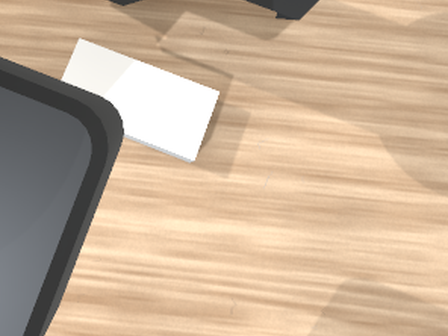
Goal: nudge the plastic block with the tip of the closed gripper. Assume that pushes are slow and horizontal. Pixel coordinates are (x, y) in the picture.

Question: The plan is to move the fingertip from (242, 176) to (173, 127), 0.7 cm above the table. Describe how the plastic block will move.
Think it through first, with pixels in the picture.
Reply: In the picture, it goes mostly left.
The center of mass is at (135, 101).
The push's line passes through the center of mass.
Pushing left, through the center of mass, slides it with almost no turn.
Answer: It slides along with almost no turn.
